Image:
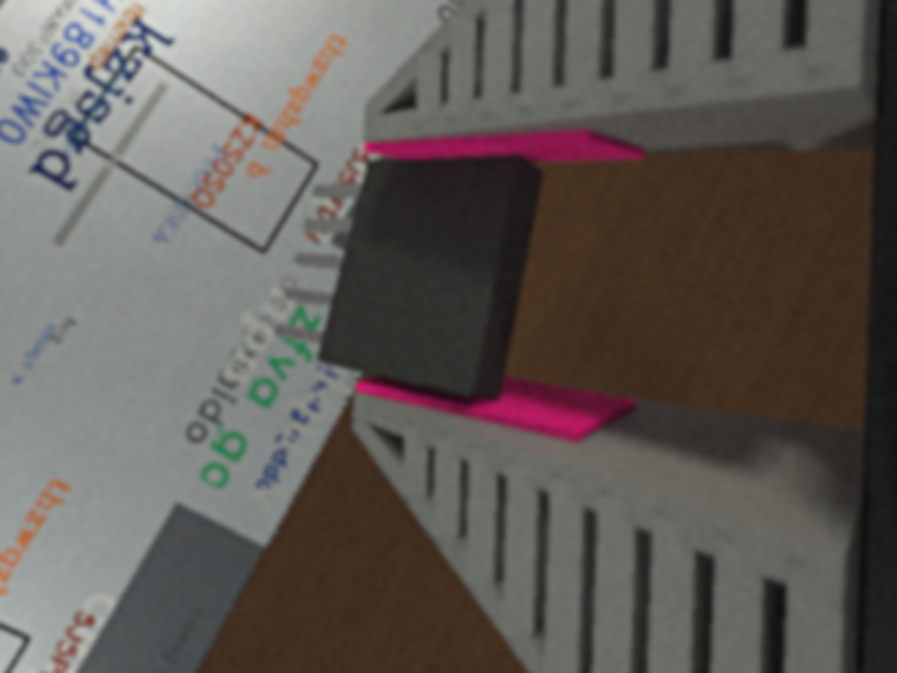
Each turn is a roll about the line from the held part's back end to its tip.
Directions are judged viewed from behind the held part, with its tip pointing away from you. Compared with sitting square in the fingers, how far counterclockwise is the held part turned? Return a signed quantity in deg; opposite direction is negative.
-18.2
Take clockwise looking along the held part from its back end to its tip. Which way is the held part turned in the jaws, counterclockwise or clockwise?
Clockwise
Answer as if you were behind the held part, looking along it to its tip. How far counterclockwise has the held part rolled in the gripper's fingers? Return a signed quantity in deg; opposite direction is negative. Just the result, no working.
-18.2
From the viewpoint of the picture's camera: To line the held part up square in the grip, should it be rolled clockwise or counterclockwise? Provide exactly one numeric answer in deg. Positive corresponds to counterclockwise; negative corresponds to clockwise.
18.2
